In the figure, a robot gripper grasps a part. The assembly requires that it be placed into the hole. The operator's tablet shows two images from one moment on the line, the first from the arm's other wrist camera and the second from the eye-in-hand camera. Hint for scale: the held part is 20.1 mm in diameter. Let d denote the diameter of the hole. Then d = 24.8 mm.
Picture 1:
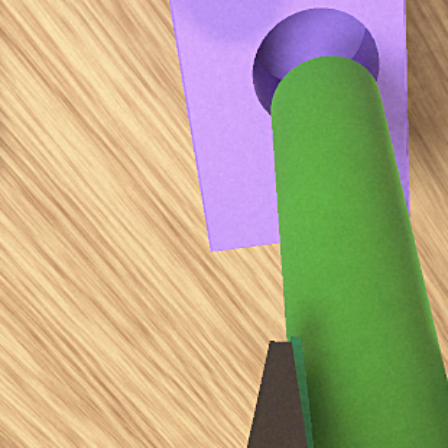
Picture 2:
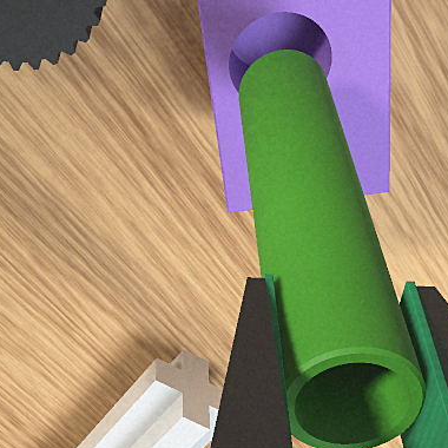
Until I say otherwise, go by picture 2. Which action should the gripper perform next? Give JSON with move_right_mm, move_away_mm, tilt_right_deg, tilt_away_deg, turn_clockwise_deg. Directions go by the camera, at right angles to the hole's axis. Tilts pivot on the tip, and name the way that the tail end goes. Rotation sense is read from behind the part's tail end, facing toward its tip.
{"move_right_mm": 0.5, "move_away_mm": 0.3, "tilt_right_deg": -1, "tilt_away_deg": 2, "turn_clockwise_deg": 0}
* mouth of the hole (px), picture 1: (315, 71)
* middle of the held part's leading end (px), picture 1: (325, 108)
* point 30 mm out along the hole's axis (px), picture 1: (329, 142)
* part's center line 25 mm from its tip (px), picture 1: (336, 178)
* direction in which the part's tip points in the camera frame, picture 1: [0.06, -0.69, 0.72]
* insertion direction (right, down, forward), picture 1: [0.04, -0.66, 0.75]
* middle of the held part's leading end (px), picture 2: (282, 92)
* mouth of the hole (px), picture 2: (280, 62)
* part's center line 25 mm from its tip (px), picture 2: (294, 144)
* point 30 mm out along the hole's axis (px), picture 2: (290, 122)
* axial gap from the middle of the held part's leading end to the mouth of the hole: 16.1 mm
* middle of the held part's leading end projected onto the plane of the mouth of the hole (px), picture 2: (277, 62)
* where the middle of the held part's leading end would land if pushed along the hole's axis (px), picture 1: (318, 72)
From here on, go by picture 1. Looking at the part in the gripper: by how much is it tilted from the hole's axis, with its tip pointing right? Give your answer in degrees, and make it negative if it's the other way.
1
